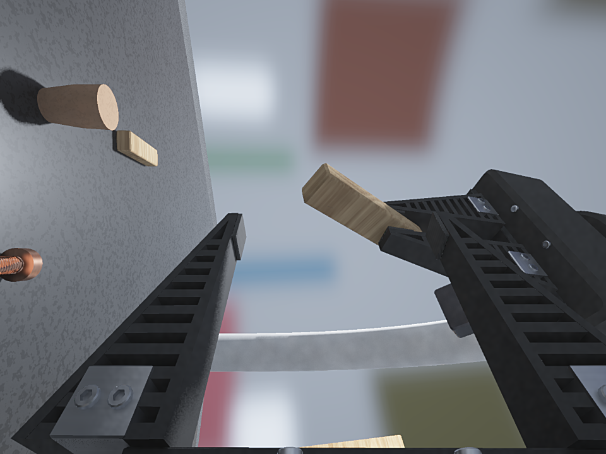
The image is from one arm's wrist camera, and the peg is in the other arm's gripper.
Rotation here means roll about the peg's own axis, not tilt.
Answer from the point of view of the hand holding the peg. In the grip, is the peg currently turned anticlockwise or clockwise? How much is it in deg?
5° clockwise
